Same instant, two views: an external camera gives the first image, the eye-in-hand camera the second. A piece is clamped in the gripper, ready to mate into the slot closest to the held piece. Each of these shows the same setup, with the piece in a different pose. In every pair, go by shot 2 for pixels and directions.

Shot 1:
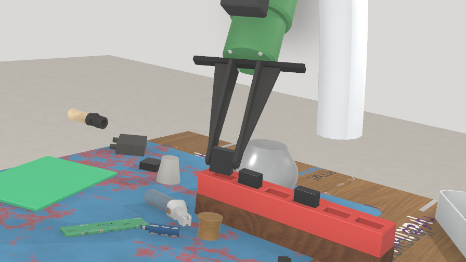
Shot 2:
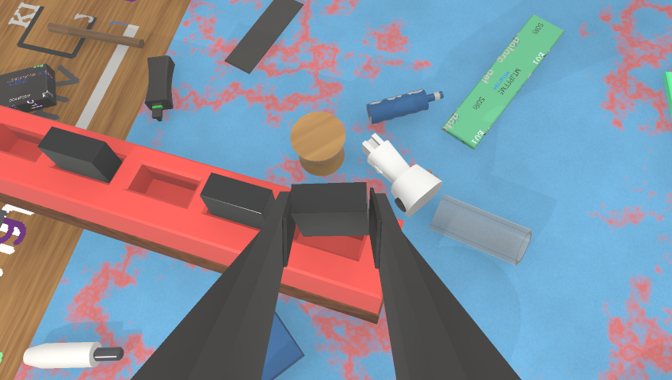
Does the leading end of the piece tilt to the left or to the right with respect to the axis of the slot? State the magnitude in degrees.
4° right
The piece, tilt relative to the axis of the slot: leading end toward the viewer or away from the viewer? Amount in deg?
5° away
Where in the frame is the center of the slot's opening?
(327, 232)
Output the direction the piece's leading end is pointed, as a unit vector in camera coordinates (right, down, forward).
[0.09, 0.37, 0.92]

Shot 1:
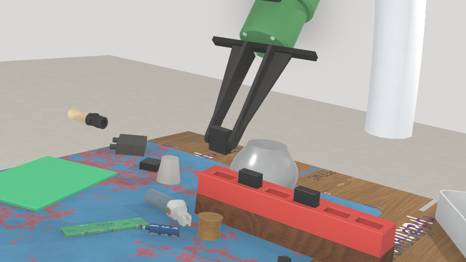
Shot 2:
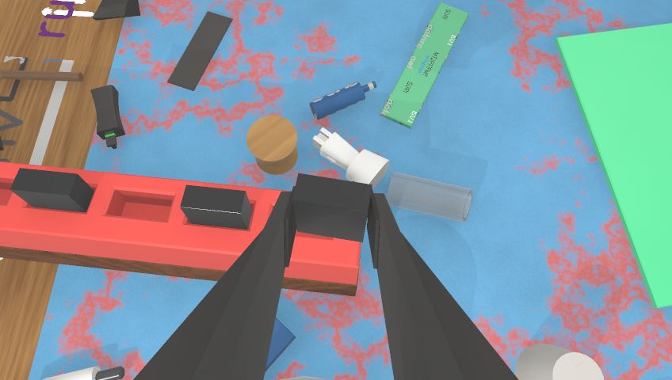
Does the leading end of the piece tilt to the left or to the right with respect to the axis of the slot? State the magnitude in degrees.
0°
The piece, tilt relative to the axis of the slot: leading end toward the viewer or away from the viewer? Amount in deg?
0°
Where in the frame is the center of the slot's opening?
(301, 220)
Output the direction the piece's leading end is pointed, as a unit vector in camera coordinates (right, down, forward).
[-0.01, 0.45, 0.89]

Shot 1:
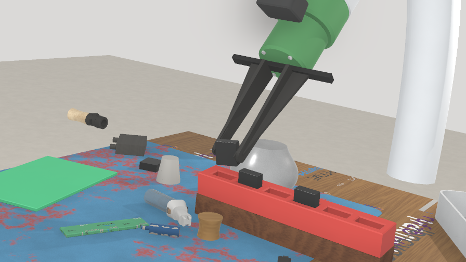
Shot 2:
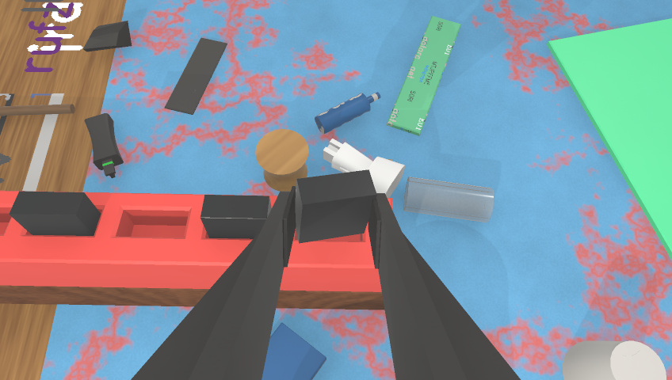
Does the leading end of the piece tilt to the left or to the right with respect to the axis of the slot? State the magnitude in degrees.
5° left
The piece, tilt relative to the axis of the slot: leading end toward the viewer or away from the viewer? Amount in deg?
0°
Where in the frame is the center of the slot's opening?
(328, 225)
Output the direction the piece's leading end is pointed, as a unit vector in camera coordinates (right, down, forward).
[-0.11, 0.54, 0.83]
